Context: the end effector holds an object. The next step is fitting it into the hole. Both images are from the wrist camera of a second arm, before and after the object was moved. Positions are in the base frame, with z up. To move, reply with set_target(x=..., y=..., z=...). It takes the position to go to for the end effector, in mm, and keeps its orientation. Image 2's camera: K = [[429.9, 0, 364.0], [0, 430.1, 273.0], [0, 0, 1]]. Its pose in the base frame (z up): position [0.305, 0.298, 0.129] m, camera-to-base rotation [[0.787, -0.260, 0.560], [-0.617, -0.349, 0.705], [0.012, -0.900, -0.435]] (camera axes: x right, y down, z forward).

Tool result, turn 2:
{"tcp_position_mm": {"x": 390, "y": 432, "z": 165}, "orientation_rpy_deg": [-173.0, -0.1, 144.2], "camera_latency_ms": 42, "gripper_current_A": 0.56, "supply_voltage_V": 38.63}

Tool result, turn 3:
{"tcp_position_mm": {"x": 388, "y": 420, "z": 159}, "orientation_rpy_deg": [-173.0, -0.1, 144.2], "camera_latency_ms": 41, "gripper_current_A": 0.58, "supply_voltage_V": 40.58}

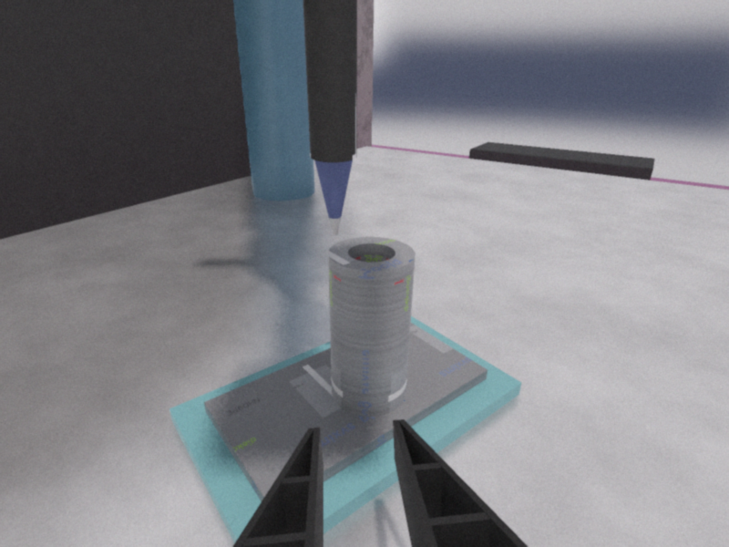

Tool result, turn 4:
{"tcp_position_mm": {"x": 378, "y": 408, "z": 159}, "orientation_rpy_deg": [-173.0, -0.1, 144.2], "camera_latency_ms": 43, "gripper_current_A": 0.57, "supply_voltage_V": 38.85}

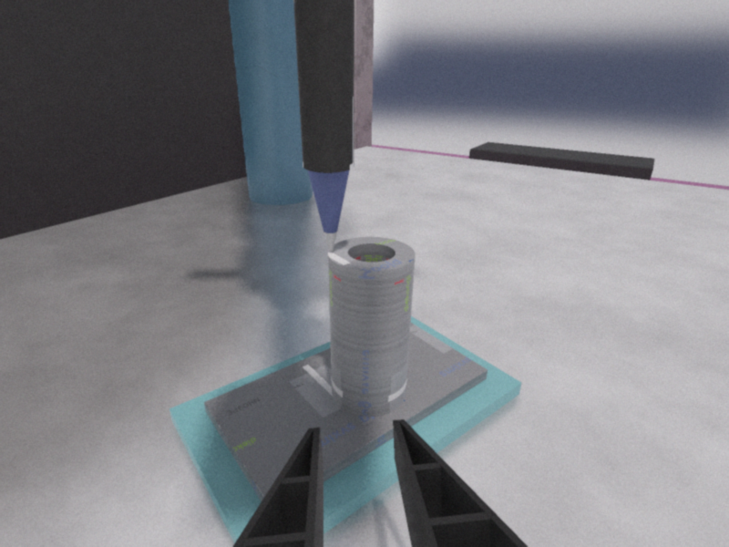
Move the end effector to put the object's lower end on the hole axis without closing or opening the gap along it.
set_target(x=389, y=400, z=159)
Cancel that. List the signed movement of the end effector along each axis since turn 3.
{"x": -10, "y": -12, "z": 0}
